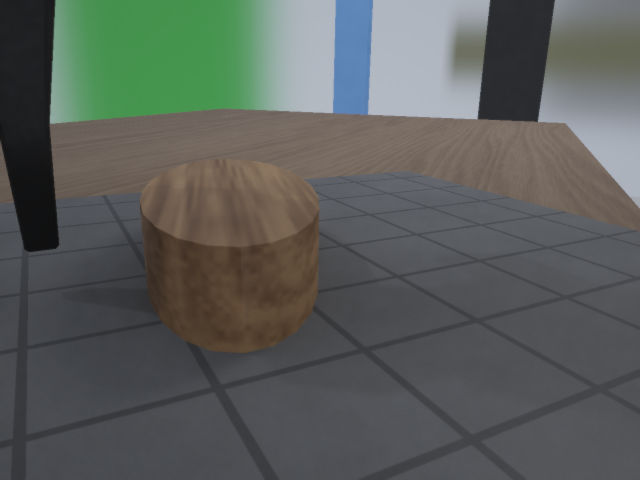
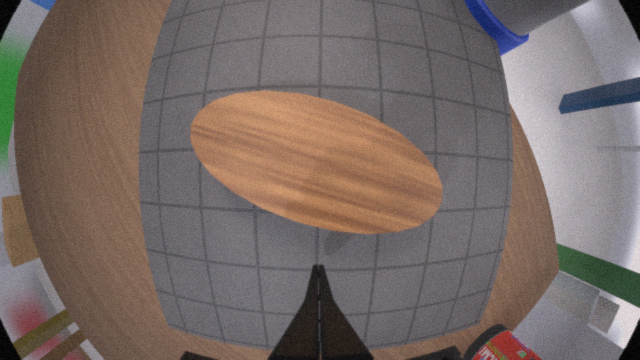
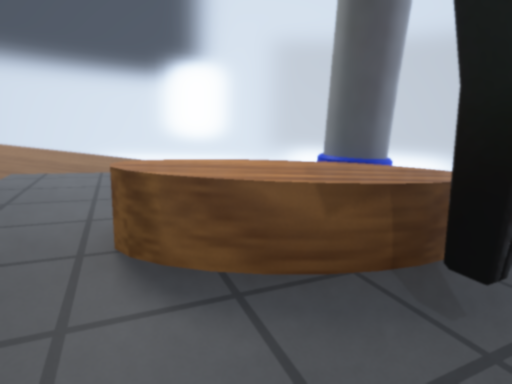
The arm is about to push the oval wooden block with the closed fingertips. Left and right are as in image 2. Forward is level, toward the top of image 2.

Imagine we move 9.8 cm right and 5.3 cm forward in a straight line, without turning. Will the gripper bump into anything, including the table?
Yes.
